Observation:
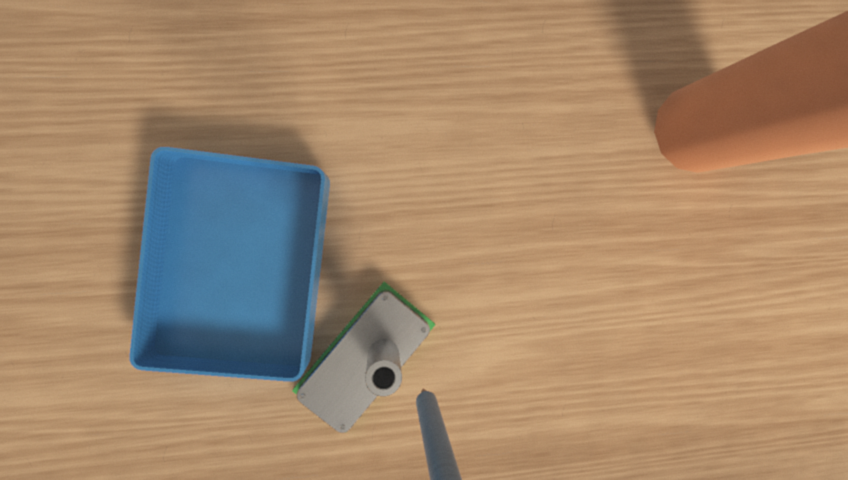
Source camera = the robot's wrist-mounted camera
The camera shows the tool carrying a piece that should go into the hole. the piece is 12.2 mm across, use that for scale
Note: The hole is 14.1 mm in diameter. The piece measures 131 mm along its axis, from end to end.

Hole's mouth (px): (383, 378)
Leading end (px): (423, 389)
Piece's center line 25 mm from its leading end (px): (427, 406)
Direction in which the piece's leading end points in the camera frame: [-0.10, -0.02, 1.00]
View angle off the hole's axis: 20°
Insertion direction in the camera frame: [-0.10, -0.02, 0.99]
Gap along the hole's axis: 6.7 mm
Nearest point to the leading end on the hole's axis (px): (383, 382)
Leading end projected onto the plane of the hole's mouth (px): (422, 385)
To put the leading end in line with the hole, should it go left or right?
Left
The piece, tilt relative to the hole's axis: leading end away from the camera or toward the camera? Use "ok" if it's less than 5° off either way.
ok
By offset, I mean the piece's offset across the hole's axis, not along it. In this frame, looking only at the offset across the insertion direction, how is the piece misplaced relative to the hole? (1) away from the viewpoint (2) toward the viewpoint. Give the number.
1
